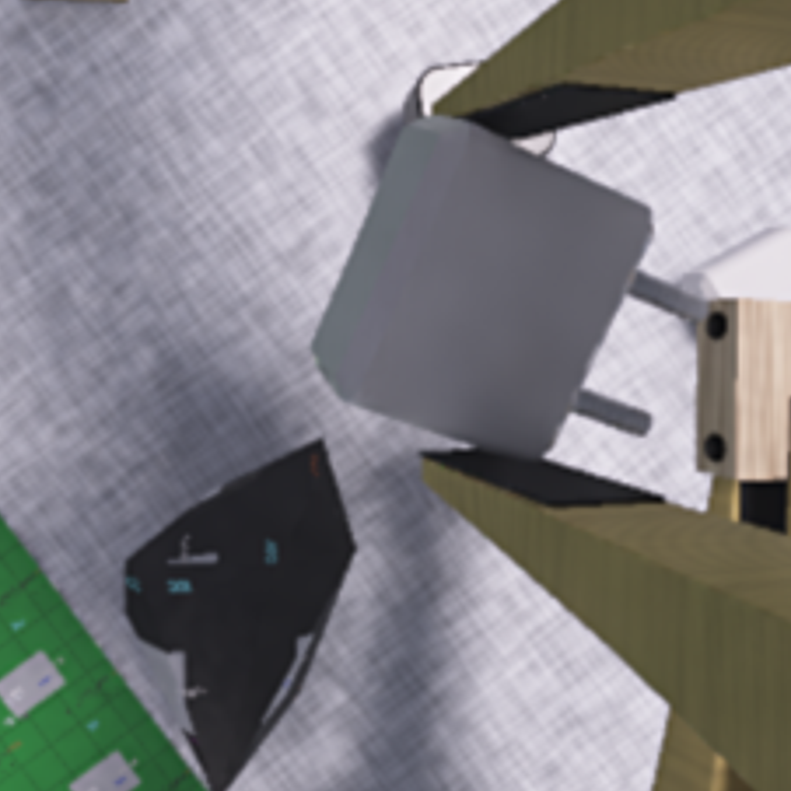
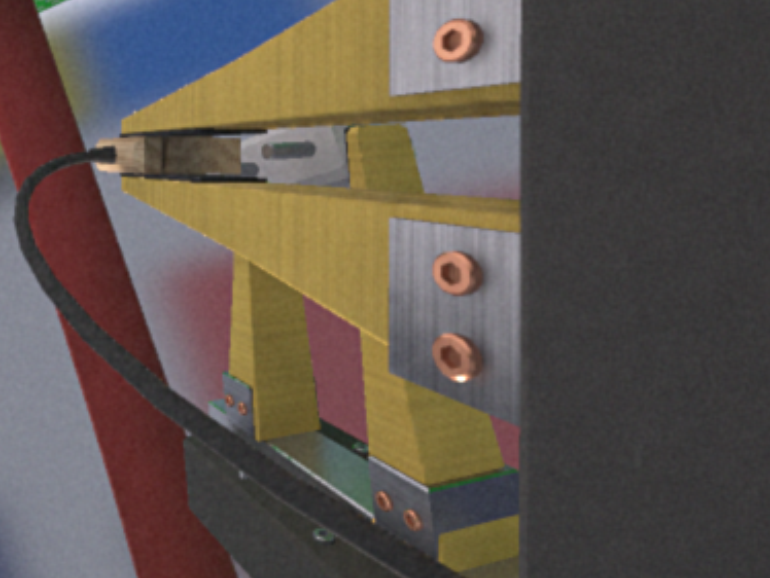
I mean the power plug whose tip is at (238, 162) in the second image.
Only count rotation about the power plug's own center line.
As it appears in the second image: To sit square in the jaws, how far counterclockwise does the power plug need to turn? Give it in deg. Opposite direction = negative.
-13.6

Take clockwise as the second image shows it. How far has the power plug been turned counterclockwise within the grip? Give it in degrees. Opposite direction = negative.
+13.6

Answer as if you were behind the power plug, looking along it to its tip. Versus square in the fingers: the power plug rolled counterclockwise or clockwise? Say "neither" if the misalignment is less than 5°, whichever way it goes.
Clockwise
